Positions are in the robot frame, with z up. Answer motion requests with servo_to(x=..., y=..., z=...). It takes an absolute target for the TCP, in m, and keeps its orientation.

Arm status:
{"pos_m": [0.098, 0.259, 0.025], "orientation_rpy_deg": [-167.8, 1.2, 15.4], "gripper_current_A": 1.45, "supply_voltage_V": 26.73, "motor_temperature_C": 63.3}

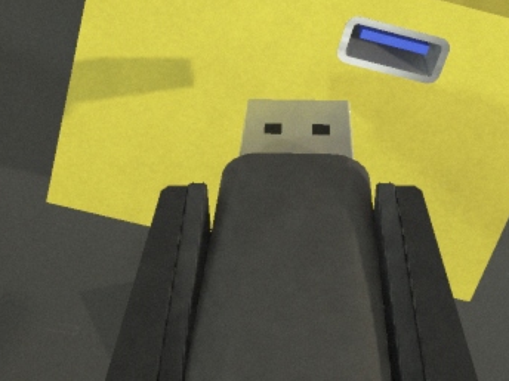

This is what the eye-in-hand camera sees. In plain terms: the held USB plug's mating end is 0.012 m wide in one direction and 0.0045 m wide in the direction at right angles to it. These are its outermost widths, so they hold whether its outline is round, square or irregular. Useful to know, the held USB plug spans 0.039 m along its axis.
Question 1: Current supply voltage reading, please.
26.73 V
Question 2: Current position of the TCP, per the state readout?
[0.098, 0.259, 0.025]
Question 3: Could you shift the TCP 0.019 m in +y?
servo_to(x=0.098, y=0.278, z=0.025)
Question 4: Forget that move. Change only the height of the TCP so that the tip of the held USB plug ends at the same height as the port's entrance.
servo_to(x=0.098, y=0.259, z=0.011)
